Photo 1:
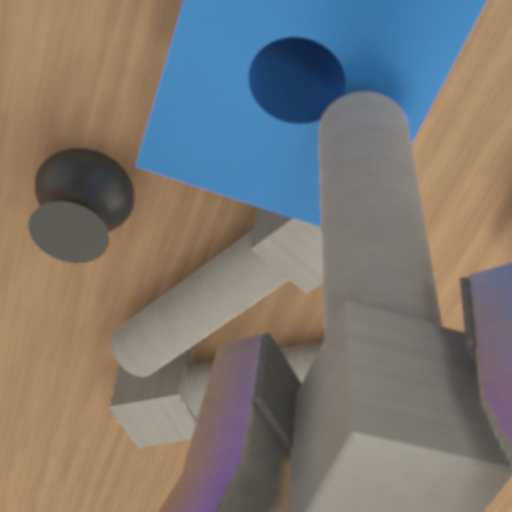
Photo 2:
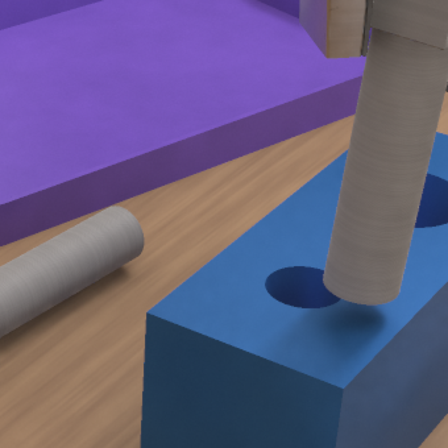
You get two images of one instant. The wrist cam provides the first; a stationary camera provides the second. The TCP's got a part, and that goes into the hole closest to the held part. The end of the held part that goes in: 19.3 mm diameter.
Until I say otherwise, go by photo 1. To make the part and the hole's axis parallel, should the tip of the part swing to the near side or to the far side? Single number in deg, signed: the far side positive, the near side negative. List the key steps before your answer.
If it were straight, the part would be seen about 32° from end-on
It's seen about 31° from end-on
Its rear end leans 32 - 31 = 1° to the near side, so its tip points to the far side
=> -1
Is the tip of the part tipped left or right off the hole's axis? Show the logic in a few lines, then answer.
Tip at [363, 132]
50 mm back along its center line: [378, 284]
If it were straight, that would be at [360, 289]
The difference has a component of 17.2 px right
At about 5.78 px/mm, that's 17.2 / 5.78 = 3.0 mm
Its rear end leans asin(3.0 / 50) = 3° that way, so its tip points left
=> Left
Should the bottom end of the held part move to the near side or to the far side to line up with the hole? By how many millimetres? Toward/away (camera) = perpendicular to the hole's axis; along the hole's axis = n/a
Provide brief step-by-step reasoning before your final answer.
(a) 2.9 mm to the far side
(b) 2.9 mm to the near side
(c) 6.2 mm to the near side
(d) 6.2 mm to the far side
Photo 1: tip at [363, 132], hole at [297, 82]
Photo 2: tip at [361, 284], hole at [304, 286]
Let g be the gap along the axis, d the offset away from photo 1's camera, and s the offset to the right in photo 1
s ≈ 14.8 mm
In photo 1 it looks 8.2 mm out along the axis: 0.5 g + 0.87 d - 0.06 s = 8.2
In photo 2 it looks 2.1 mm out along the axis: 0.85 g - 0.52 d - 0.07 s = 2.1
Solving: g = 7.5 mm, d = 6.2 mm
=> c
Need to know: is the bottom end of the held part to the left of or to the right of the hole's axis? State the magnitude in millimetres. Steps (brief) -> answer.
Tip at [363, 132], hole at [297, 82]
Gap along the axis ≈ 7.6 mm
Pushed straight in, it lands at [364, 113]
Its miss has a component of 68.9 px right
Scale that way ≈ 4.64 px/mm
Offset = 68.9 / 4.64 = 14.8 mm
=> Right, 14.8 mm
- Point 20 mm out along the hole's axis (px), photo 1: [290, 133]
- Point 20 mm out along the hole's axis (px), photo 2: [312, 220]
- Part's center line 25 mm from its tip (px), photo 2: [379, 197]
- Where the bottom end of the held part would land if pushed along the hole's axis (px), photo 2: [357, 309]
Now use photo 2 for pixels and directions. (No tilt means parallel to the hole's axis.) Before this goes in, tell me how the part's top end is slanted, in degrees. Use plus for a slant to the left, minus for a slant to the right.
-4°
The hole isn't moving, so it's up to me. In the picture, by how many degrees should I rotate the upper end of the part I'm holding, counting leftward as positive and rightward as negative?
4°
